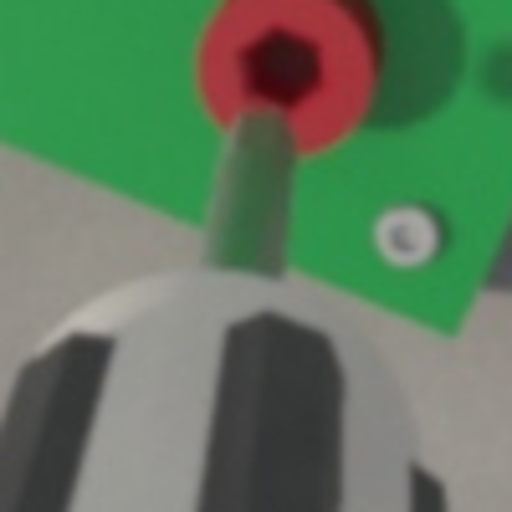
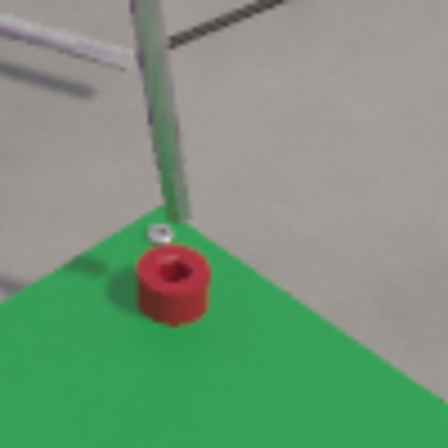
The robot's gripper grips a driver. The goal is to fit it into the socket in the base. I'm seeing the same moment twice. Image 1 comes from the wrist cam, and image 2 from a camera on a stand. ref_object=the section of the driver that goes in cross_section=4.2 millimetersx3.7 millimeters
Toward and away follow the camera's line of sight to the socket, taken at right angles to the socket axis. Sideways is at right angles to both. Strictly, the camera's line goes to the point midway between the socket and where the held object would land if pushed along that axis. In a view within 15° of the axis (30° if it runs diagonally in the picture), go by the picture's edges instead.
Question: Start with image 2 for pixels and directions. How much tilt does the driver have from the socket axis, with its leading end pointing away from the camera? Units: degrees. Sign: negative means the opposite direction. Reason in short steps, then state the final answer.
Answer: If it were straight, the driver would be seen about 50° from end-on
It's seen about 48° from end-on
Its back end leans 50 - 48 = 2° nearer to the camera, so its leading end points further from the camera
Answer: +2
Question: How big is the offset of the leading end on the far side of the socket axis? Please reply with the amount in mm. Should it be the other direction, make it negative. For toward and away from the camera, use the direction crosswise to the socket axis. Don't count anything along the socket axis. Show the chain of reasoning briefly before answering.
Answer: Image 2: leading end at (178, 216), socket at (173, 268)
Image 1: leading end at (261, 139), socket at (284, 72)
Let g be the gap along the axis, d the offset away from image 2's camera, and s the offset to the right in image 2
s ≈ 0.5 mm
In image 2 it looks 7.4 mm out along the axis: 0.75 g + 0.66 d = 7.4
In image 1 it looks 0.6 mm across the axis (right is positive): 0.73 d - 0.68 s = 0.6
Solving: g = 8.7 mm, d = 1.3 mm
Answer: +1.3
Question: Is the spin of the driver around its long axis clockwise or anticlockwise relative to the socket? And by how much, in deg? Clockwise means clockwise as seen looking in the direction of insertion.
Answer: anticlockwise, 22°
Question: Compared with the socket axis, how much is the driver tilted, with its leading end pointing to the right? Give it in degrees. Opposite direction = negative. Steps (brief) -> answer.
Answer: Leading end at (178, 216)
30 mm back along its center line: (152, 50)
If it were straight, that would be at (184, 45)
The difference has a component of 31.6 px to the left
At about 7.35 px/mm, that's 31.6 / 7.35 = 4.3 mm
Its back end leans asin(4.3 / 30) = 8° that way, so its leading end points to the right
Answer: +8
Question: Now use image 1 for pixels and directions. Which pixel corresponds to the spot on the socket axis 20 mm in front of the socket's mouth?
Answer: (228, 181)
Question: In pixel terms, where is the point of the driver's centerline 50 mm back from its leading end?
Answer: (217, 427)
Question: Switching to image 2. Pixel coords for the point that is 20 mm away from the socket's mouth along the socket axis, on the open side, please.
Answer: (177, 159)
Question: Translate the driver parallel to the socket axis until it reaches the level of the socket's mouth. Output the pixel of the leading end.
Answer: (176, 263)
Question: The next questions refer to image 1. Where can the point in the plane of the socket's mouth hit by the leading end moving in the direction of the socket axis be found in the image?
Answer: (284, 93)
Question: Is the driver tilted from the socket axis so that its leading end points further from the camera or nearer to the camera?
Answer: further
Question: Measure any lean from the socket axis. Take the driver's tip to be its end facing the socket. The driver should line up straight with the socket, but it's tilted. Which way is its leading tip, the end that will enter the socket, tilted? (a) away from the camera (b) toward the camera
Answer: a
